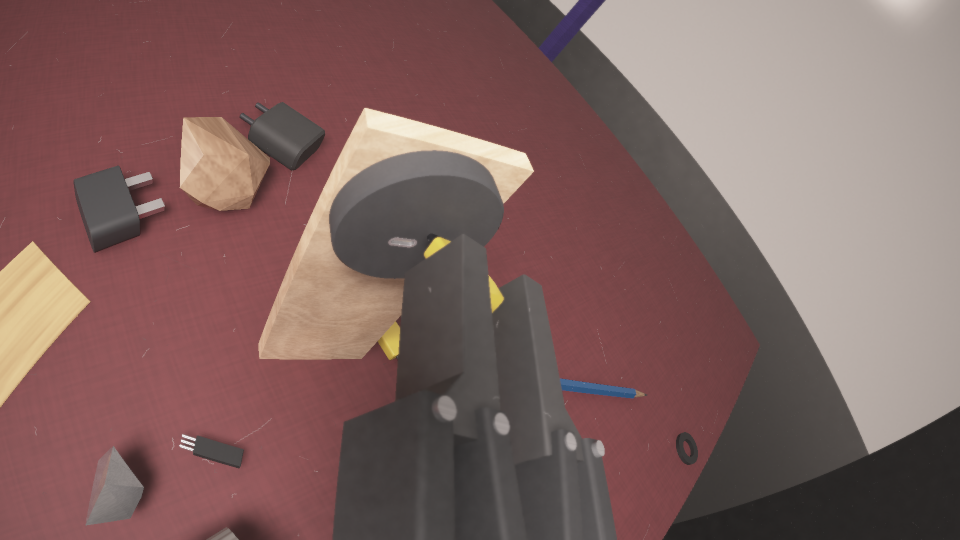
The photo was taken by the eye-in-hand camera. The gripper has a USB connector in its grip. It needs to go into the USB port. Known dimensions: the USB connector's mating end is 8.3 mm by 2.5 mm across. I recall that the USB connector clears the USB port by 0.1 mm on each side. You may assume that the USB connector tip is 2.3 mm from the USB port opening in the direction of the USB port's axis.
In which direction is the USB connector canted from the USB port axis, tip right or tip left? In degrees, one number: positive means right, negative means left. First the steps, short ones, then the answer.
Tip at (436, 238)
10 mm back along its center line: (450, 257)
If it were straight, that would be at (443, 264)
The difference has a component of 7.8 px right
At about 3.22 px/mm, that's 7.8 / 3.22 = 2.4 mm
Its rear end leans asin(2.4 / 10) = 14° that way, so its tip points left
So: -14
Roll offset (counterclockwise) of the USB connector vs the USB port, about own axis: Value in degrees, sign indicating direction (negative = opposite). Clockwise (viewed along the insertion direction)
-15
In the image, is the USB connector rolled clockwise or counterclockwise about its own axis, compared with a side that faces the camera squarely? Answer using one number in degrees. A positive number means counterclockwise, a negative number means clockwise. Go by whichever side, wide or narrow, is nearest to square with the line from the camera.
24
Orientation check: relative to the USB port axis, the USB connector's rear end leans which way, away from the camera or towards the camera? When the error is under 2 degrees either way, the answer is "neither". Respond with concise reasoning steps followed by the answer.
Tip at (436, 238)
10 mm back along its center line: (450, 257)
If it were straight, that would be at (443, 264)
The difference has a component of 3.9 px towards the camera
At about 1.61 px/mm, that's 3.9 / 1.61 = 2.4 mm
Its rear end leans asin(2.4 / 10) = 14° that way, so its tip points away from the camera
So: towards
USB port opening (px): (402, 242)
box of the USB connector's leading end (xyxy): [426, 233, 446, 244]
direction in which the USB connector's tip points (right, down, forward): [-0.48, -0.62, 0.62]
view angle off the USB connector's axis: 45 degrees
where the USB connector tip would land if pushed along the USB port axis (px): (435, 233)
